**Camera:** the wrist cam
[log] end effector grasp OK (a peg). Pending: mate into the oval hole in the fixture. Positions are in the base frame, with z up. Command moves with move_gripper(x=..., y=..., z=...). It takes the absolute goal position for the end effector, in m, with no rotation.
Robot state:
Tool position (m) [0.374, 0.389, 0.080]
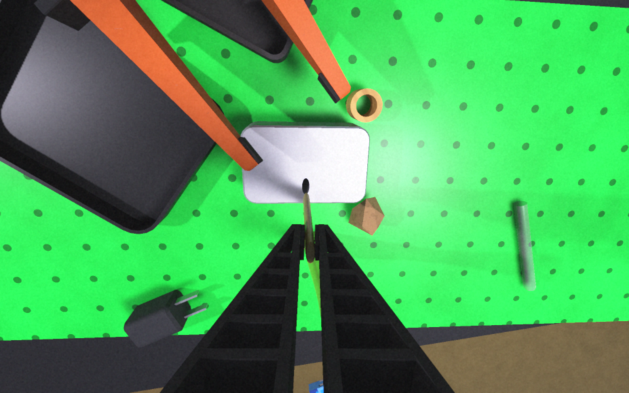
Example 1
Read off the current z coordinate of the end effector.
0.080
